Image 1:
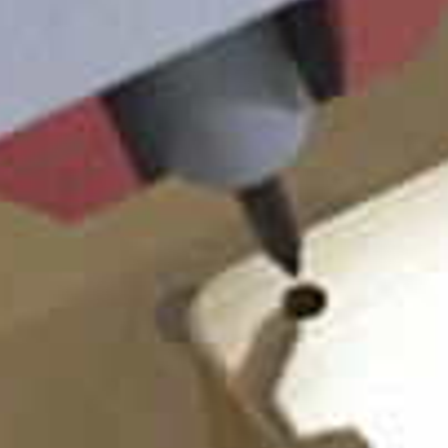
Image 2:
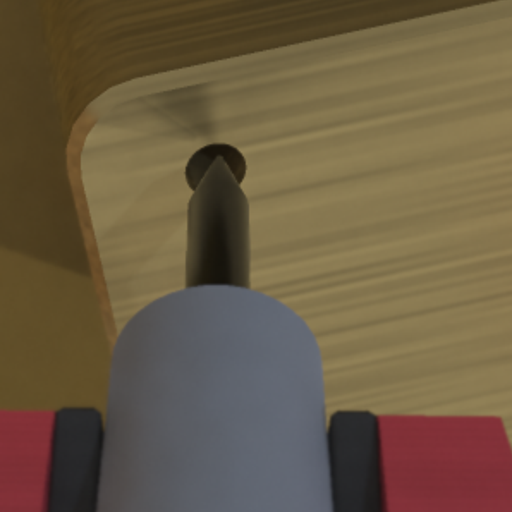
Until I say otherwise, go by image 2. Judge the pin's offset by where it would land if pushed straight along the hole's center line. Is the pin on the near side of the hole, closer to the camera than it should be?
Yes
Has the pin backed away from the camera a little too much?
No
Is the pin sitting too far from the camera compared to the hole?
No
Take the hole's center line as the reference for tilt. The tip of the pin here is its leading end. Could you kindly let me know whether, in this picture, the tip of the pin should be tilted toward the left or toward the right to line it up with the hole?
The tip should be tilted toward the left.
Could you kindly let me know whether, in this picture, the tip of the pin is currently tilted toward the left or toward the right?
The tip is tilted toward the right.
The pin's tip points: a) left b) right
b
